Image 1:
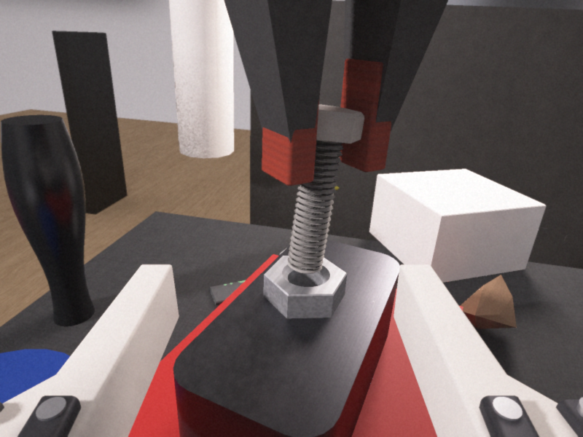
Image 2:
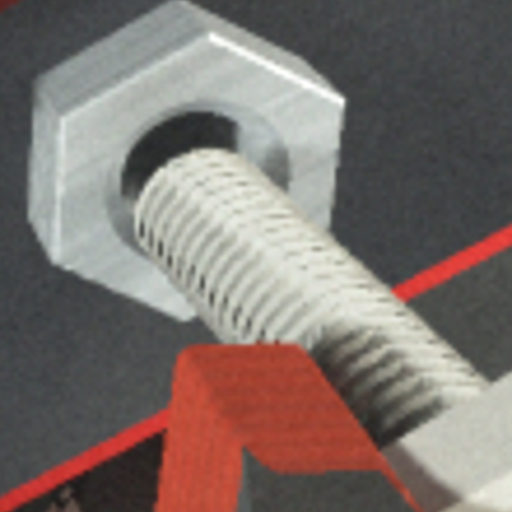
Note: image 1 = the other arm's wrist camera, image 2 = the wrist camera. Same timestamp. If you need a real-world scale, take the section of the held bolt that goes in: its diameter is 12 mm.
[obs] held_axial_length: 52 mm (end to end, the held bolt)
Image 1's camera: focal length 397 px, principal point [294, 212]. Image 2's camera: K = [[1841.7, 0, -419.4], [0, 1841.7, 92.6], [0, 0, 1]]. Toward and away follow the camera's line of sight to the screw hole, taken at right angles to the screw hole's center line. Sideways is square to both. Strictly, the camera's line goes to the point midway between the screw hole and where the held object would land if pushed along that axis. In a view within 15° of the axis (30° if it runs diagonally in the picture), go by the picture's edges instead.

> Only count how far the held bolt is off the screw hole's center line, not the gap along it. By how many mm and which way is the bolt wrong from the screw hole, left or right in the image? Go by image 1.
1 mm left
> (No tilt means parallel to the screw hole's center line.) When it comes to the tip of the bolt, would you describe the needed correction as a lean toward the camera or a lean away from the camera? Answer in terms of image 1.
Away
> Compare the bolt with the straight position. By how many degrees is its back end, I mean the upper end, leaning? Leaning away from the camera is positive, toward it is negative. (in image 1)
+4°
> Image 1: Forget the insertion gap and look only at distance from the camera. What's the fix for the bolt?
Move it away from the camera.
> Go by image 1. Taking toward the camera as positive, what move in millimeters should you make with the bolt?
-1 mm
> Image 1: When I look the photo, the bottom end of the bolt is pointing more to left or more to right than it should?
left
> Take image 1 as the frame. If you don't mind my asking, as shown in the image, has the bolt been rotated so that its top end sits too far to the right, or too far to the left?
Its top end sits 5° too far to the right.
